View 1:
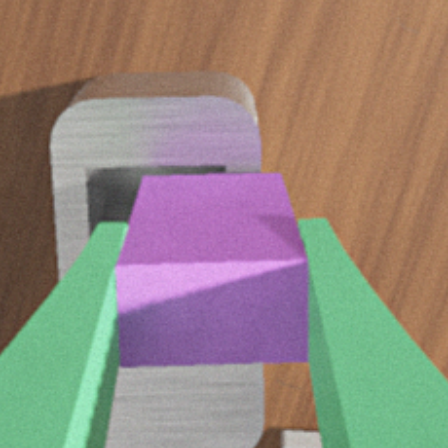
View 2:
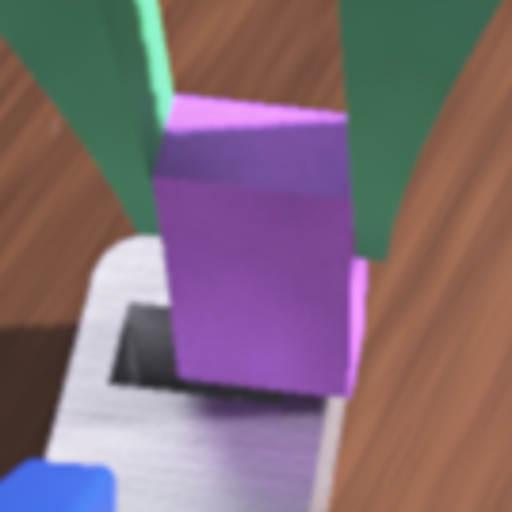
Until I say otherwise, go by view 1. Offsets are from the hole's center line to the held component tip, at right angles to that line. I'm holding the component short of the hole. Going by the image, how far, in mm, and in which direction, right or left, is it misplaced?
9.7 mm, right
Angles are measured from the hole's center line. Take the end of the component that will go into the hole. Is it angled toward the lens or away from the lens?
Away from the lens
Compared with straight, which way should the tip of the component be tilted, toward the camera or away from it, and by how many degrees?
Toward the camera, 3.8°
